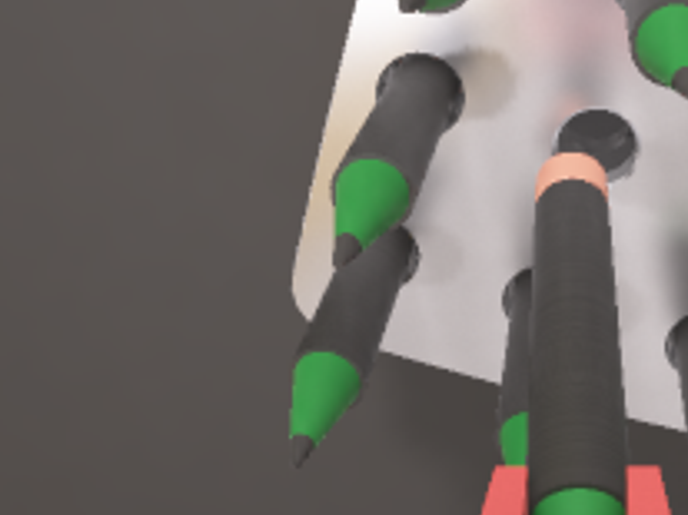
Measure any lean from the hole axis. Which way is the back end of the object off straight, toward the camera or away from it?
Away from the camera, by 6°.
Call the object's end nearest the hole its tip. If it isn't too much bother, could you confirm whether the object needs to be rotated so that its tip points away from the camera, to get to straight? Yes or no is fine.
Yes
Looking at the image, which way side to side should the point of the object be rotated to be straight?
Right
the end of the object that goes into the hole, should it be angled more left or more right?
right
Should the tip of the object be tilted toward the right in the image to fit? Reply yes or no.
yes
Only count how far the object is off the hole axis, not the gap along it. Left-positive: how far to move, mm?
-5.3 mm
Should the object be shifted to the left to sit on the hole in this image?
No
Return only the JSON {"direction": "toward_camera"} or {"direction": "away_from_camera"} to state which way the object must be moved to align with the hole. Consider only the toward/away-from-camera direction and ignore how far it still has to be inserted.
{"direction": "toward_camera"}
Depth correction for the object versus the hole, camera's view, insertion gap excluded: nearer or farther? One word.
nearer
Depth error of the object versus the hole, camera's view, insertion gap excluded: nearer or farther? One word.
farther
